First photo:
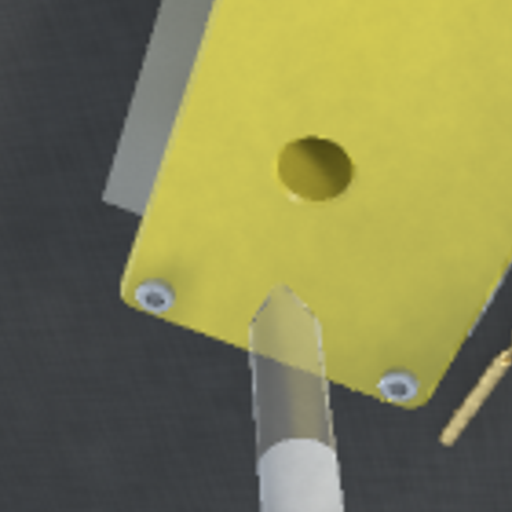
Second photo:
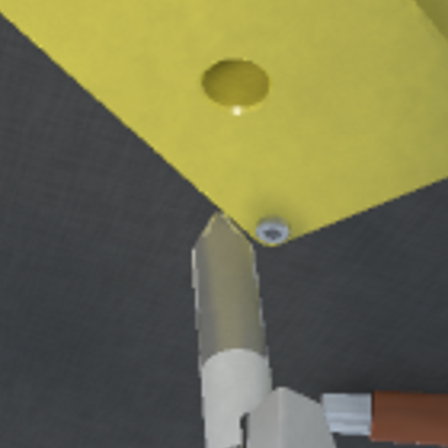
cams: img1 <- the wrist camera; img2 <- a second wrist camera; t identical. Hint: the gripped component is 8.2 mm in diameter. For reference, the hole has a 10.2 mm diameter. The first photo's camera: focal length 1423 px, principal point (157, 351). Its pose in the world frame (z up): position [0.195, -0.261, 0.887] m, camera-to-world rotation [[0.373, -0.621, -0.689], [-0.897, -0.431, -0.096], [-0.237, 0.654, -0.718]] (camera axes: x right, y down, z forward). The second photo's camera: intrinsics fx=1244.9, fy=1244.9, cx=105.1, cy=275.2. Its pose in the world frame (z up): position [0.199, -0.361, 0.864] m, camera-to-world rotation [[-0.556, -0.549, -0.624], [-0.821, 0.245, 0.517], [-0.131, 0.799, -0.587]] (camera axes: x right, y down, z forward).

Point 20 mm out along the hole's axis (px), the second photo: (225, 188)
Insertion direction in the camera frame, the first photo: [0.24, -0.65, 0.72]
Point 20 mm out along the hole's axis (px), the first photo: (288, 264)
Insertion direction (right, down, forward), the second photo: [0.13, -0.80, 0.59]
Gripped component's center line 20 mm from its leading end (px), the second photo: (229, 320)
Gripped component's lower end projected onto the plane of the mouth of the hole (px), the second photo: (232, 85)
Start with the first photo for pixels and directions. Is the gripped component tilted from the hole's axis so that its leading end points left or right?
Left
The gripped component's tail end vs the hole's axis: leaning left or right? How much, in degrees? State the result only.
Right, 14°
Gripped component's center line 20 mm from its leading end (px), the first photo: (291, 405)
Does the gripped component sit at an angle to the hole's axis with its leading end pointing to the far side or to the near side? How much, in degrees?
Far side, 2°
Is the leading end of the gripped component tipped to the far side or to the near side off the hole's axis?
Far side
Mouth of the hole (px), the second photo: (235, 87)
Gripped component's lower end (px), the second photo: (219, 218)
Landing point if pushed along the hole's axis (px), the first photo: (313, 169)
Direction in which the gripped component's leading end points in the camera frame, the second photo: [0.00, -0.67, 0.74]
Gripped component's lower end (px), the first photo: (280, 289)
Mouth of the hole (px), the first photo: (314, 172)
